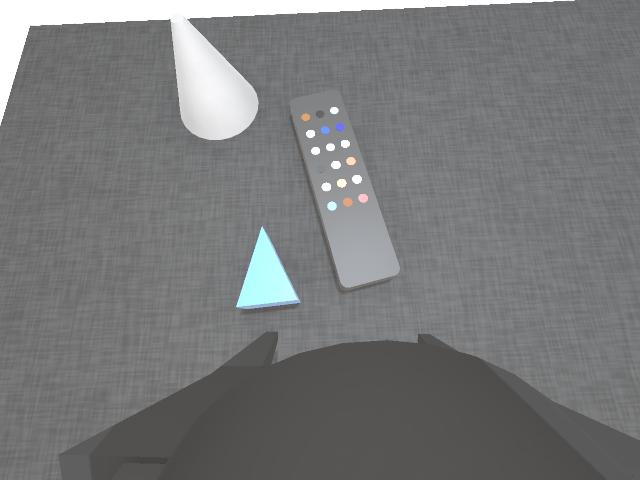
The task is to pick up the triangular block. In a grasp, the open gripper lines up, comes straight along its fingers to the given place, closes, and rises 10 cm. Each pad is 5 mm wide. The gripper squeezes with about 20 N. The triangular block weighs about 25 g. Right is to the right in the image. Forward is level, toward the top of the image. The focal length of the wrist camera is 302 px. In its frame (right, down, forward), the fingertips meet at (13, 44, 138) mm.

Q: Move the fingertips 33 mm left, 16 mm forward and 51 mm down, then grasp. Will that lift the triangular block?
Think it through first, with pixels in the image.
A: Open fingertips: (239, 306) and (339, 307)
Their height above the table: 29 mm
Way in: clear.
Between the pads: nothing. They close 3 mm short of it.
Answer: No.

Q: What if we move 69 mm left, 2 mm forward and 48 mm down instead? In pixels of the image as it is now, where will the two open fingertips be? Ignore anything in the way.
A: (177, 329) and (280, 330)

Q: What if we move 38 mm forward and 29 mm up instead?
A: (270, 239) and (430, 240)

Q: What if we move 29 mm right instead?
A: (341, 335) and (482, 337)

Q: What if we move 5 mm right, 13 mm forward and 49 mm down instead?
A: (298, 312) and (401, 313)
